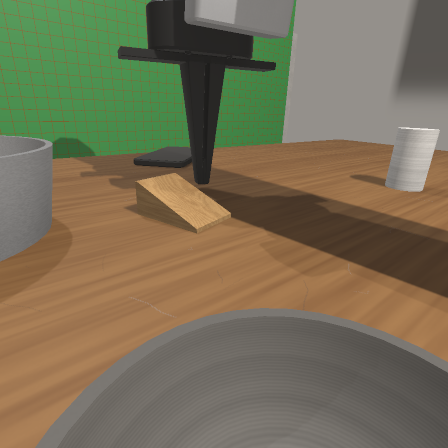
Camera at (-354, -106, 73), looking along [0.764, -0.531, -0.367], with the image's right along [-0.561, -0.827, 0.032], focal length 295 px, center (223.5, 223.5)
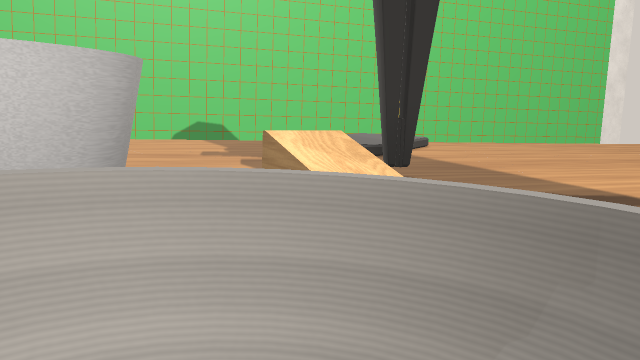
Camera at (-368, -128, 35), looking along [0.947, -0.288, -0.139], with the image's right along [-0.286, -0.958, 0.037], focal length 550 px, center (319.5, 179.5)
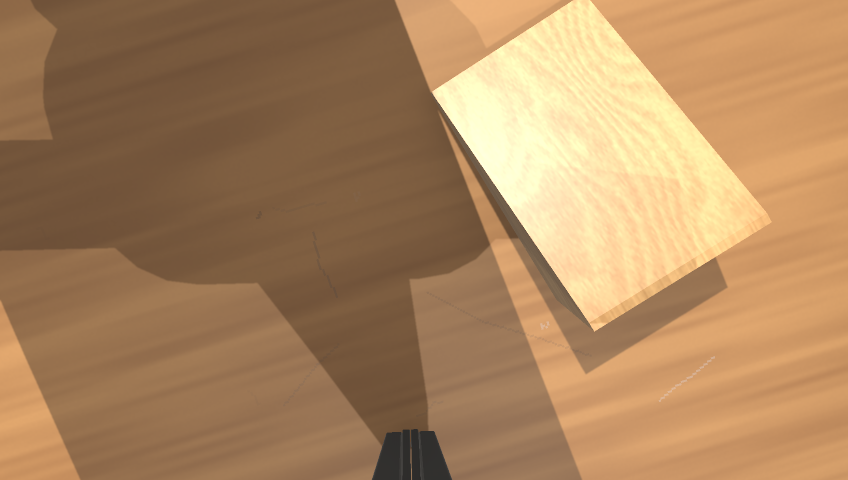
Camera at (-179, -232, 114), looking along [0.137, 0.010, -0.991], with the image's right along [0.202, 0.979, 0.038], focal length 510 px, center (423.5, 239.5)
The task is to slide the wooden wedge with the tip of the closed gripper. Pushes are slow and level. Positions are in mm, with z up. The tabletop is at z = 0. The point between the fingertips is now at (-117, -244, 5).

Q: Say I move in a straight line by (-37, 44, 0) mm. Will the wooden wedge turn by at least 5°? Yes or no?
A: Yes
